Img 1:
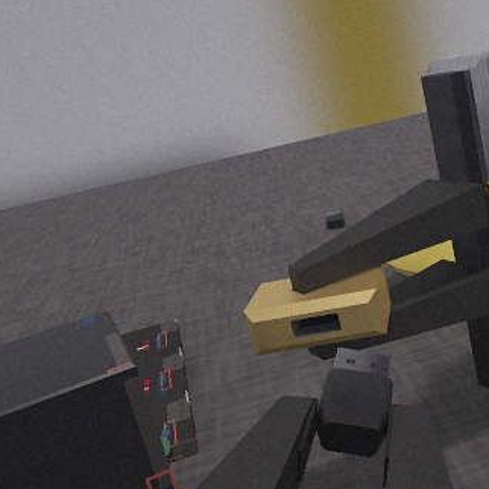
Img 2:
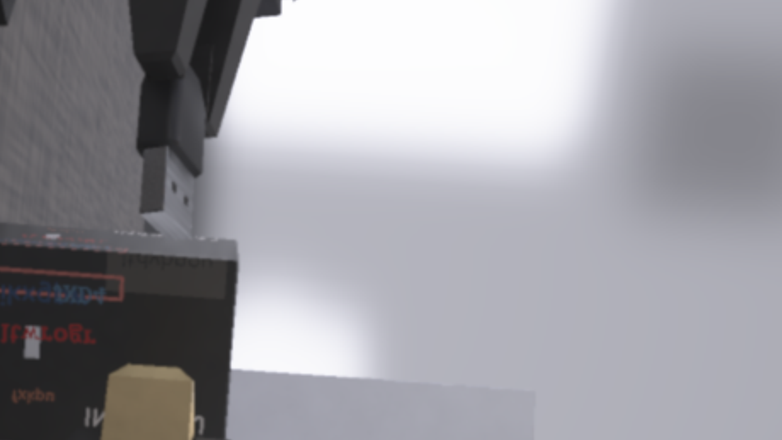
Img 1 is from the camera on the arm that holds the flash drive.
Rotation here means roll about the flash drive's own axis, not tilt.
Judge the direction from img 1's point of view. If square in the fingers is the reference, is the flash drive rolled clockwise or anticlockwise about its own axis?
clockwise
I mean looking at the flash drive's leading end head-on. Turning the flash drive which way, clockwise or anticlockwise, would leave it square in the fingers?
clockwise
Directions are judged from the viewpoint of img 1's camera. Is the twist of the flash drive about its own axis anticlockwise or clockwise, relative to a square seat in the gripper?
clockwise
